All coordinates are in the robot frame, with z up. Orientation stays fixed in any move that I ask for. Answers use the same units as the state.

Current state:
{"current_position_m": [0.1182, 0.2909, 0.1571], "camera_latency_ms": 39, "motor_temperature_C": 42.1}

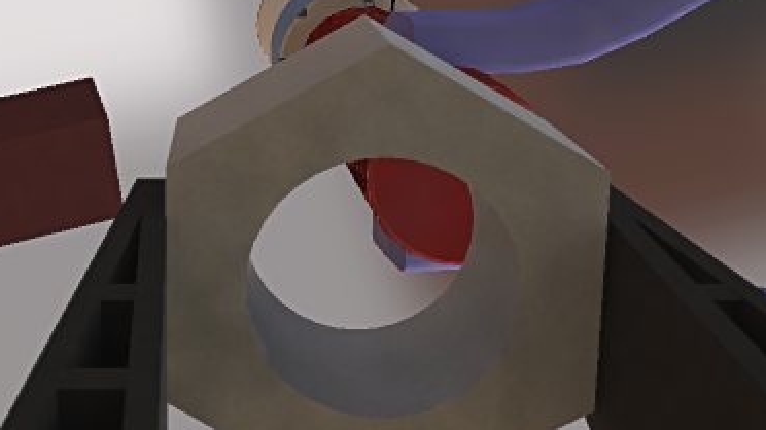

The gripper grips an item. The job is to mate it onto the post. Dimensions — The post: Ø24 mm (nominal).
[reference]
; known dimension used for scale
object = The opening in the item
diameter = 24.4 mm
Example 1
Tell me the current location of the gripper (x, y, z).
[0.1182, 0.2909, 0.1571]
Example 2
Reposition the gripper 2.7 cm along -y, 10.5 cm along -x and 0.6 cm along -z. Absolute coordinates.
[0.0132, 0.2639, 0.1511]
